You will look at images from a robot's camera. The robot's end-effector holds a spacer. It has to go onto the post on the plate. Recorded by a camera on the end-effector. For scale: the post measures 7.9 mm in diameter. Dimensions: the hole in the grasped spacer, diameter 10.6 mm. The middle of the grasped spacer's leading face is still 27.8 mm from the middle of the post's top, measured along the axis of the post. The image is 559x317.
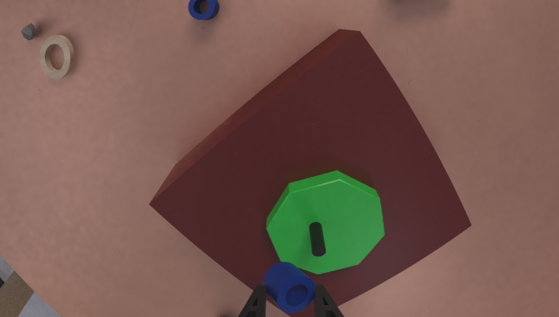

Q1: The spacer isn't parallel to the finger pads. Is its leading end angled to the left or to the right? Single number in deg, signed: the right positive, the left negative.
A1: -25
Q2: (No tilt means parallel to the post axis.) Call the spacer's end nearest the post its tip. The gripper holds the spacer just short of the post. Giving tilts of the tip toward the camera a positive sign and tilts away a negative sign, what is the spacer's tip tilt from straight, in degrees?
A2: -17°
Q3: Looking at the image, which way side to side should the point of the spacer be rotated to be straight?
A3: Right
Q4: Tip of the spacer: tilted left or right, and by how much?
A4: Left by 27°
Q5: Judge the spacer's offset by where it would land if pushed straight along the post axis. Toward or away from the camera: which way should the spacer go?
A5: Away from the camera
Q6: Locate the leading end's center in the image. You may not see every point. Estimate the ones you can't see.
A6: (280, 279)
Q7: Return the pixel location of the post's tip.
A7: (318, 251)
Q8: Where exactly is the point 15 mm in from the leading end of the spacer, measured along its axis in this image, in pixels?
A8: (296, 294)
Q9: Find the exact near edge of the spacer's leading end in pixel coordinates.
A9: (276, 263)
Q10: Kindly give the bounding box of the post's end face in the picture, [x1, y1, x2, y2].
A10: [311, 246, 326, 256]
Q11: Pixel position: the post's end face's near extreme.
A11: (318, 246)
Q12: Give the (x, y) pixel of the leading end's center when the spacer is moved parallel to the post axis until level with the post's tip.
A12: (281, 240)
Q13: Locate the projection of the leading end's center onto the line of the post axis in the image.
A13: (324, 290)
